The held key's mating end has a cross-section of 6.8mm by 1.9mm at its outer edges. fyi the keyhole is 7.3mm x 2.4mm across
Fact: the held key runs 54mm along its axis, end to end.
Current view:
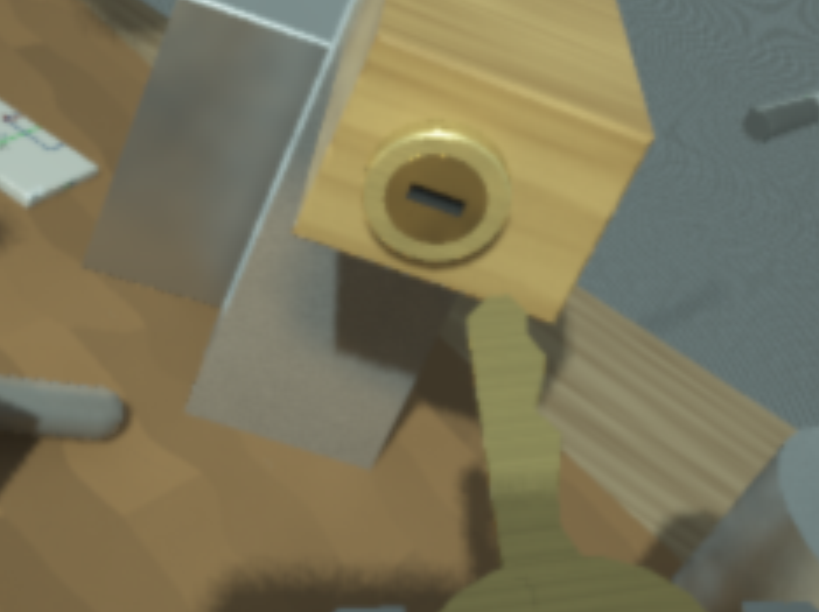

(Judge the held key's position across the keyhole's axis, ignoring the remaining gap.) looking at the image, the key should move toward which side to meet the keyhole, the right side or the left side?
the left side

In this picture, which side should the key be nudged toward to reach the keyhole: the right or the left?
It should be nudged toward the left.

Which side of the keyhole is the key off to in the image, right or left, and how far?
Right, 7.3 mm

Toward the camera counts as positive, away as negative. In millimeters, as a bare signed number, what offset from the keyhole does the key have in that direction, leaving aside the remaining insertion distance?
5.9

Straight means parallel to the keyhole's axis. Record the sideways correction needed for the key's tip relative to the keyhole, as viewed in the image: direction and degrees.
Right, 6°

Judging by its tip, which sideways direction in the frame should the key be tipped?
Right

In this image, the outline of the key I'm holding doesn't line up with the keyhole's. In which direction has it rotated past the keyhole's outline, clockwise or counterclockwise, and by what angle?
Counterclockwise, 24°.

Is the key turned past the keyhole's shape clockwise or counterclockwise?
counterclockwise

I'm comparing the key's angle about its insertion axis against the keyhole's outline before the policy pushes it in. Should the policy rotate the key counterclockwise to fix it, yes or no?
No.
